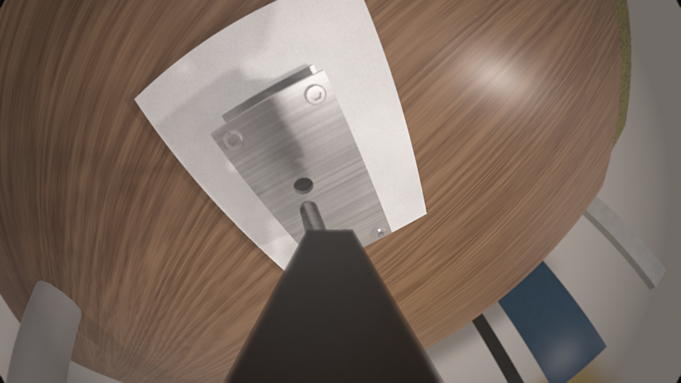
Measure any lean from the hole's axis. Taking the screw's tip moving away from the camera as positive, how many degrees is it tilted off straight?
9°

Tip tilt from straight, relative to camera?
9° away from the camera.
